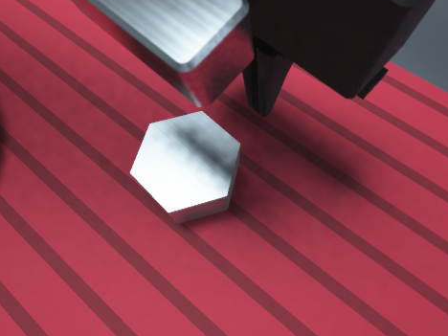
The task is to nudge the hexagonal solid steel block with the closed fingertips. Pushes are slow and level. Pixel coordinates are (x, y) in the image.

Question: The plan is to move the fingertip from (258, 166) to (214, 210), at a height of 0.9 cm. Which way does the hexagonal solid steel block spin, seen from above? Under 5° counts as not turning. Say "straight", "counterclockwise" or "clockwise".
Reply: clockwise
